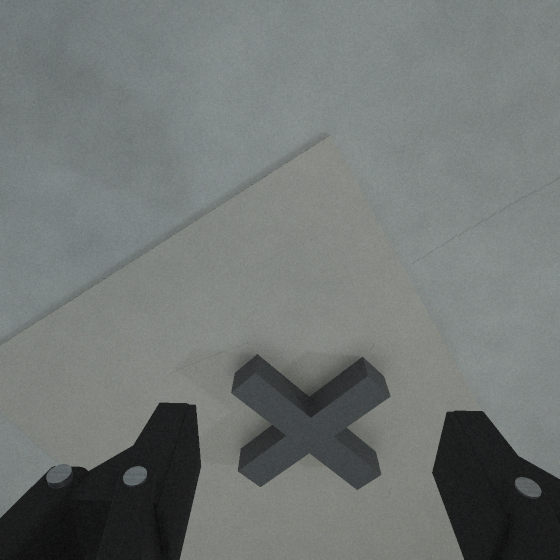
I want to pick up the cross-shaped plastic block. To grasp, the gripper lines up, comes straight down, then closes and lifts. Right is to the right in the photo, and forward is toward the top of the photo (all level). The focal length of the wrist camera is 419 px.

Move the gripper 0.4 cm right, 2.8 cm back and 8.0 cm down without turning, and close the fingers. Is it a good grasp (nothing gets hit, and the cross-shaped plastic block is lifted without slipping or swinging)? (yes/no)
no
